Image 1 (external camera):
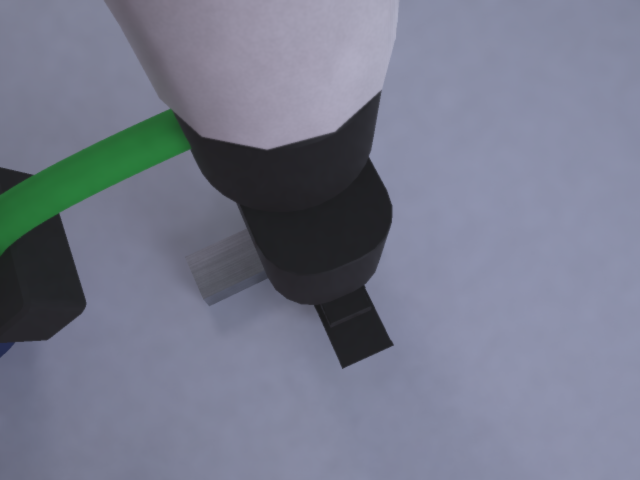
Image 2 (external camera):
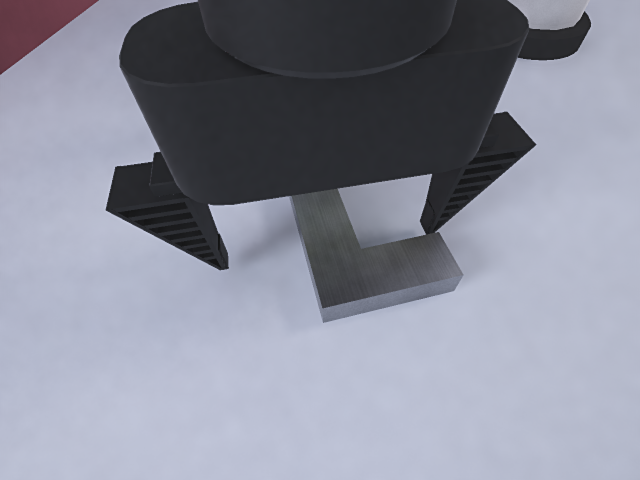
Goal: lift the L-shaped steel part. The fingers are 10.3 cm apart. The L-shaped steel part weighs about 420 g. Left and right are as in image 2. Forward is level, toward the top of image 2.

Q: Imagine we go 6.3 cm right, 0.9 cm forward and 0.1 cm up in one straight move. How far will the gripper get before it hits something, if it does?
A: About 4.0 cm
